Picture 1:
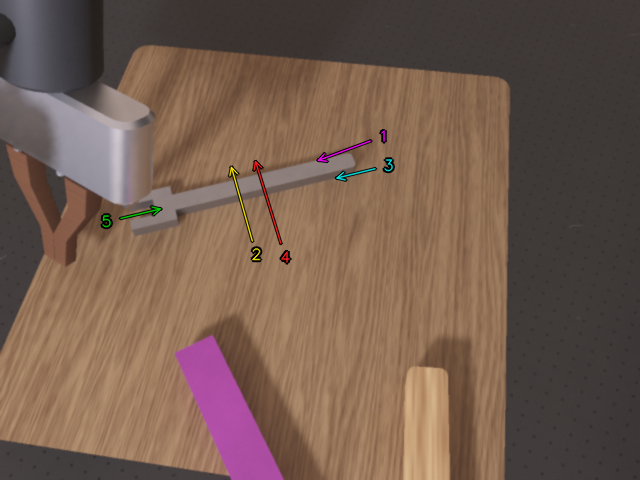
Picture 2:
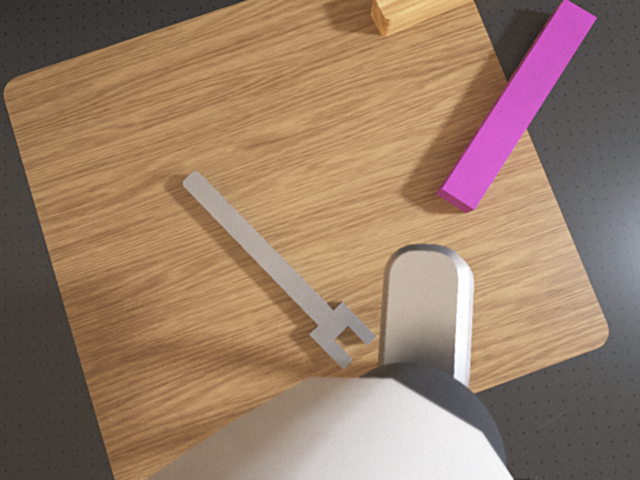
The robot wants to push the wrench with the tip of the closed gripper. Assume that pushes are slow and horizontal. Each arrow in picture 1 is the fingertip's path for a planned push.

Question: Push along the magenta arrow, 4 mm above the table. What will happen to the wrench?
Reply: It slides along with almost no turn.
